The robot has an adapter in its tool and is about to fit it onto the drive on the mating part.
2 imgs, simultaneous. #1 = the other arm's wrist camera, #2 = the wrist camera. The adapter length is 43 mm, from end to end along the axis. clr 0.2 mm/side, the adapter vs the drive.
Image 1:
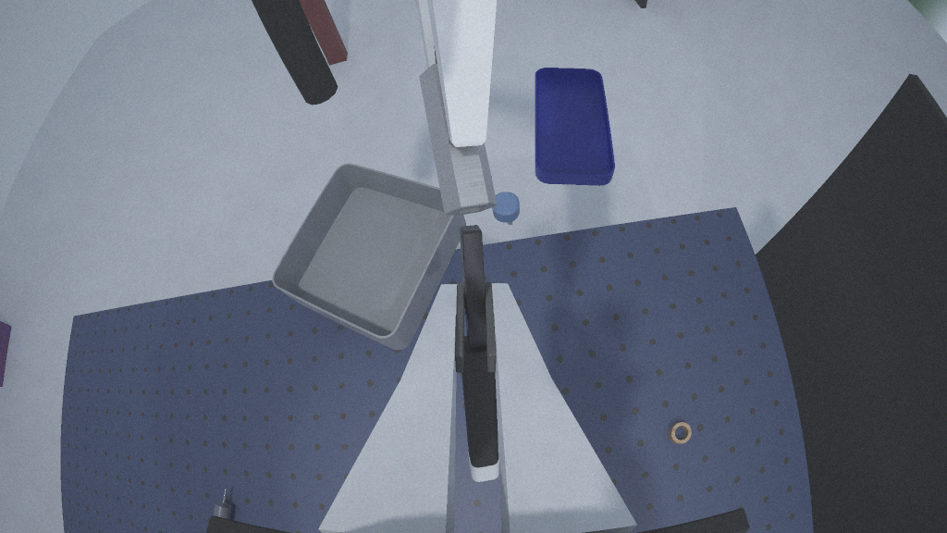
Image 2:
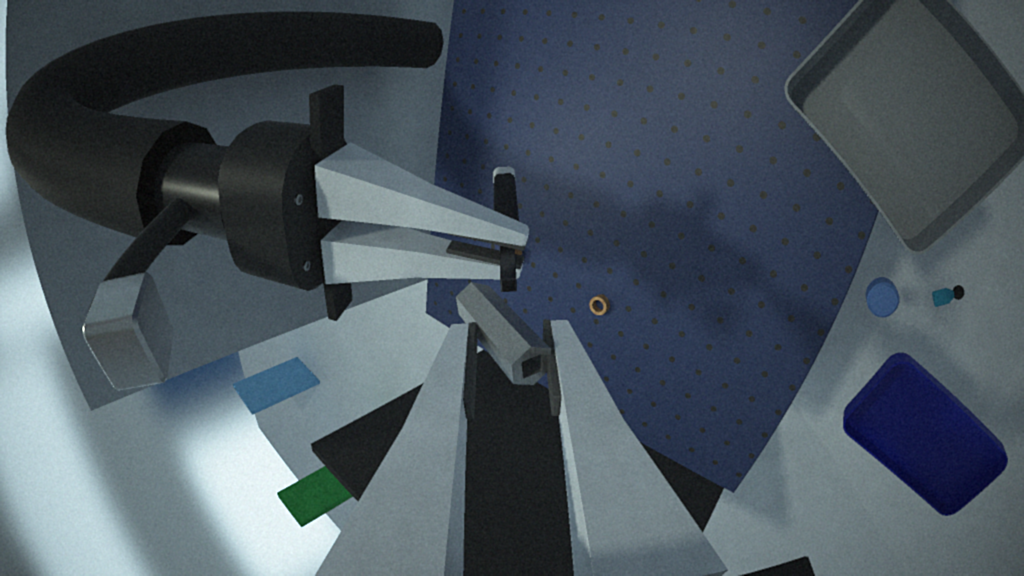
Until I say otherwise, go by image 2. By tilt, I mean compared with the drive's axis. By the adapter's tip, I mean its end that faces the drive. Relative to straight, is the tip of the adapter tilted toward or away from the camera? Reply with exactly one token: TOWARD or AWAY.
AWAY

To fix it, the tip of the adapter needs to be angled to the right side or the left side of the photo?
It needs to be angled to the right side.

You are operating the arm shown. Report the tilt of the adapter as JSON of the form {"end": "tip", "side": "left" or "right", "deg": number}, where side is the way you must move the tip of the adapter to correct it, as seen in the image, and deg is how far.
{"end": "tip", "side": "right", "deg": 25.8}

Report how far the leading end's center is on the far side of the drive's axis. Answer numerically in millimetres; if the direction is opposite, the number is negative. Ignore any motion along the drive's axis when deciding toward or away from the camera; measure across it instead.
-0.5

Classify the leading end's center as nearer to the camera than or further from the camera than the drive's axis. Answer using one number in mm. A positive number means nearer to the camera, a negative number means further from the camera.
0.5

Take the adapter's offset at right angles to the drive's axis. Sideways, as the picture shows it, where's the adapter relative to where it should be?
Too far left

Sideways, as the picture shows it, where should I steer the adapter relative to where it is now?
Further right

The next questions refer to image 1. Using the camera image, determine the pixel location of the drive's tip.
(470, 228)

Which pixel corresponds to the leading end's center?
(471, 210)

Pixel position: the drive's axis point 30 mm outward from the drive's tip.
(464, 132)

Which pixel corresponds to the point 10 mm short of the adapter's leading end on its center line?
(464, 175)

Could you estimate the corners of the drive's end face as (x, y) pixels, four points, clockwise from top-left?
(460, 226), (477, 224), (480, 229), (463, 231)

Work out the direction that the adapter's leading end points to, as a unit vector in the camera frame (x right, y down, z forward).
[0.19, 0.98, -0.02]

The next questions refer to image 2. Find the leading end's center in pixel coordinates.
(473, 299)

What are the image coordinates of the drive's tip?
(508, 285)

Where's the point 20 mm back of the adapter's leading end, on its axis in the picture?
(497, 327)

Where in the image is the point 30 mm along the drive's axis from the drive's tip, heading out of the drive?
(510, 337)

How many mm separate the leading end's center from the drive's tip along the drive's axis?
9.8 mm

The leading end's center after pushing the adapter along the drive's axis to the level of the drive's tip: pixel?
(474, 284)

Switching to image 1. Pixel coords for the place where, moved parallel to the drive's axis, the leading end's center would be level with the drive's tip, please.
(473, 242)

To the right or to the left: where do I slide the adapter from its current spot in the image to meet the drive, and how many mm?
To the left, 0.6 mm

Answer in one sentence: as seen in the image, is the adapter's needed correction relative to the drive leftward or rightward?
Its needed correction is leftward.

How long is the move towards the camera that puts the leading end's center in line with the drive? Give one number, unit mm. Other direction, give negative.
-13.0

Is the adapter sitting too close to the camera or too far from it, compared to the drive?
Too close
